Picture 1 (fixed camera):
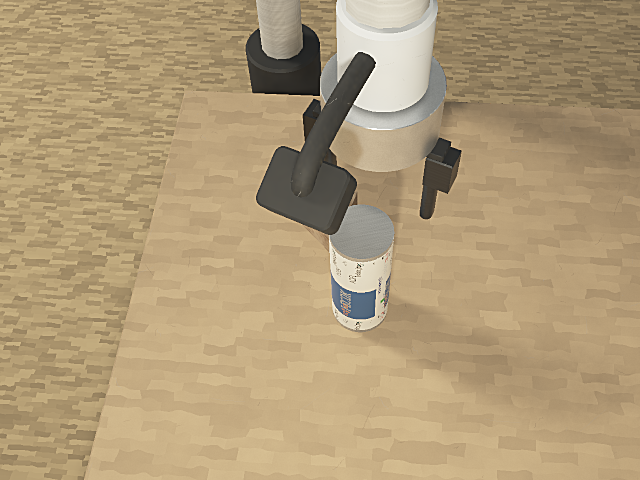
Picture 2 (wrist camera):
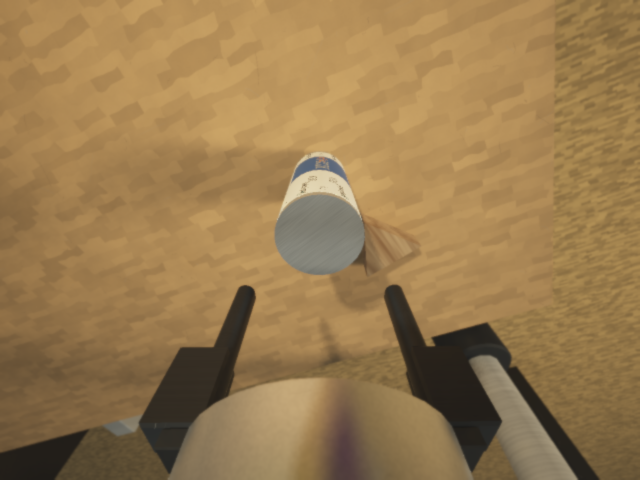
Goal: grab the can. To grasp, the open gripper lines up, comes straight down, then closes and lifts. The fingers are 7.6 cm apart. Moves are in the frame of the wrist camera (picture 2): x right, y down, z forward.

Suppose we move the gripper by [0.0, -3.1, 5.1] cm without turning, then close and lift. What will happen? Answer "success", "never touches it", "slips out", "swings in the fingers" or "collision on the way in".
slips out

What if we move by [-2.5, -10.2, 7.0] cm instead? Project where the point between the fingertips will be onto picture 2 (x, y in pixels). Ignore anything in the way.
[291, 157]

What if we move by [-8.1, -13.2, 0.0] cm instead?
[183, 70]

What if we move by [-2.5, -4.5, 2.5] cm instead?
[283, 219]

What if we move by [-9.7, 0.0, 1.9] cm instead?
[174, 287]

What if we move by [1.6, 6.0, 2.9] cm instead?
[342, 369]

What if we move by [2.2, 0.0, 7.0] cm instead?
[345, 276]

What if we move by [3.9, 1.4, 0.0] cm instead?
[385, 315]

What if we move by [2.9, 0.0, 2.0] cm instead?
[363, 286]
